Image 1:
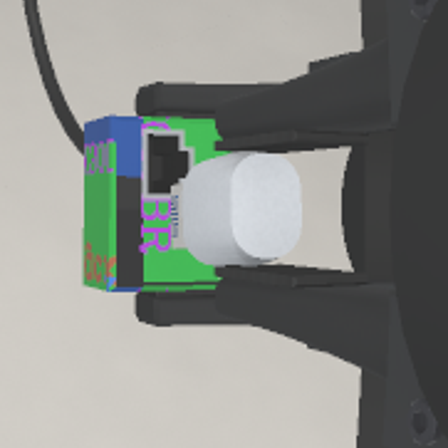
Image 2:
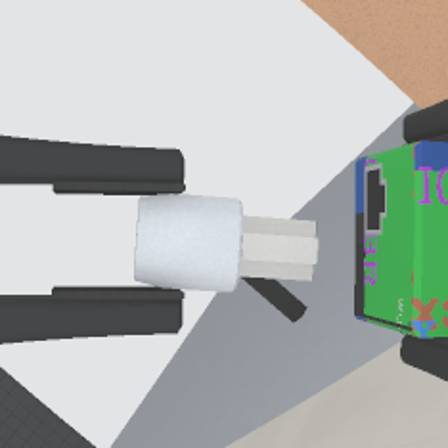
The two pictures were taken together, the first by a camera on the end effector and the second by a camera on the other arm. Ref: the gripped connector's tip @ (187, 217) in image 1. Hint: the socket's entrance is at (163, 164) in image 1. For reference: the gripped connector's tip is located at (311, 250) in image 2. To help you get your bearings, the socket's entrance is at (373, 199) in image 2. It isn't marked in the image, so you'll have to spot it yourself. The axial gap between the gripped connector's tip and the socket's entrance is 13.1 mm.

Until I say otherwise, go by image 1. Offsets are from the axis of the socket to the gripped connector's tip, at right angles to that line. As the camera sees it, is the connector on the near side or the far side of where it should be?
the near side
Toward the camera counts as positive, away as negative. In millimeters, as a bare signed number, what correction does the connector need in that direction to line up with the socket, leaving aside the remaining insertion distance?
-1.1
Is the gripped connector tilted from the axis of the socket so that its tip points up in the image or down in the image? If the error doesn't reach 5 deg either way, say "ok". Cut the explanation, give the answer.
ok
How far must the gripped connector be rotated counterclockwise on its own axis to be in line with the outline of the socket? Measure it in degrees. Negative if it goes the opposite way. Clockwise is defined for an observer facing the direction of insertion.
0
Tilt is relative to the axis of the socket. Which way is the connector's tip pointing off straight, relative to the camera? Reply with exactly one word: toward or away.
away
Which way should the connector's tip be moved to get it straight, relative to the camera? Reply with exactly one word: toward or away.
toward
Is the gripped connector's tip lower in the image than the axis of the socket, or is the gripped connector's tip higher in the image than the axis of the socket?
Lower
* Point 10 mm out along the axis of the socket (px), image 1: (183, 162)
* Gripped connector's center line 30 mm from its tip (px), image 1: (254, 207)
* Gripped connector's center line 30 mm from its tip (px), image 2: (159, 240)
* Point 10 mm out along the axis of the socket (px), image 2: (327, 198)
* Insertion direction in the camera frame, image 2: [0.99, 0.01, 0.17]
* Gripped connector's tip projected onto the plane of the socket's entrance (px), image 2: (372, 251)
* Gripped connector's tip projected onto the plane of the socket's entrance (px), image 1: (160, 216)
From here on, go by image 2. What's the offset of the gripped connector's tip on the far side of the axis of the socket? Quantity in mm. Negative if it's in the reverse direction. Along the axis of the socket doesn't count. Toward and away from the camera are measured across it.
0.4
